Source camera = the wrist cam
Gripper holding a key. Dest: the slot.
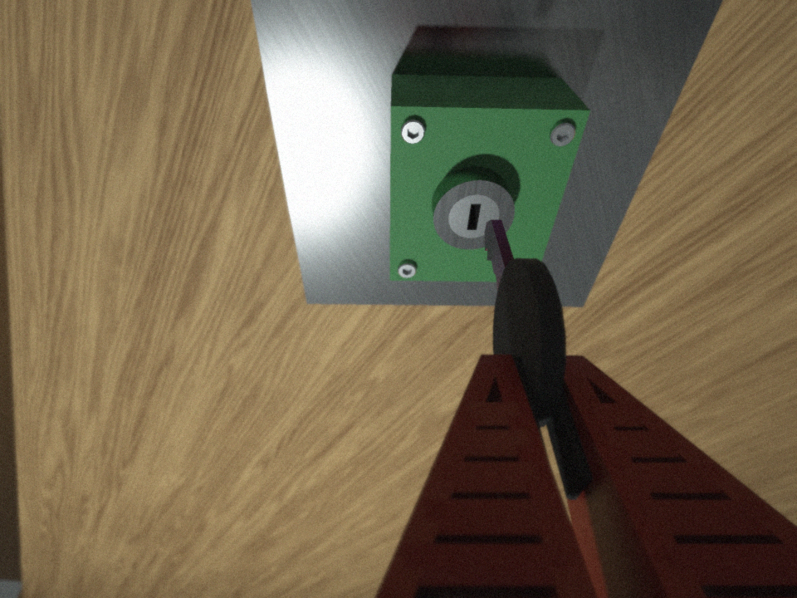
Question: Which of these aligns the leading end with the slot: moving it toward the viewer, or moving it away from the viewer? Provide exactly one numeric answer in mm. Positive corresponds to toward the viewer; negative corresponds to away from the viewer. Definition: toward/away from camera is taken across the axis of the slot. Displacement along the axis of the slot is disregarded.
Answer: -13.9

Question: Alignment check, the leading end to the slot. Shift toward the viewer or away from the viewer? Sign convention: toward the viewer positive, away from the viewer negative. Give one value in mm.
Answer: -13.9

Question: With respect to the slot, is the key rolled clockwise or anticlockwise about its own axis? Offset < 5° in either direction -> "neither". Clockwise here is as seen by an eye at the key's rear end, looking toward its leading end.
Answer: neither

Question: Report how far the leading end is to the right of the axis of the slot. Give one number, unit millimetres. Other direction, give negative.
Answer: +3.1

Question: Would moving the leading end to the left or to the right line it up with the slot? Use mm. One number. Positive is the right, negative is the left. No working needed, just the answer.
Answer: -3.1

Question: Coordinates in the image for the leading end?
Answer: x=490, y=227

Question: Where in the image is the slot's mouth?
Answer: x=473, y=217

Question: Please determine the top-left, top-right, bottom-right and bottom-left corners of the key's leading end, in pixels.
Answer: x=486, y=222, x=496, y=222, x=494, y=231, x=484, y=231

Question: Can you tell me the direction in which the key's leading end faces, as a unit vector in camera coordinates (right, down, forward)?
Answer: [-0.01, -0.69, 0.72]

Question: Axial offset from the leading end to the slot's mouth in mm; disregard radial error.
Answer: 25.3 mm

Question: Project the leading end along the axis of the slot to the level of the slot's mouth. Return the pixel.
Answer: x=474, y=168
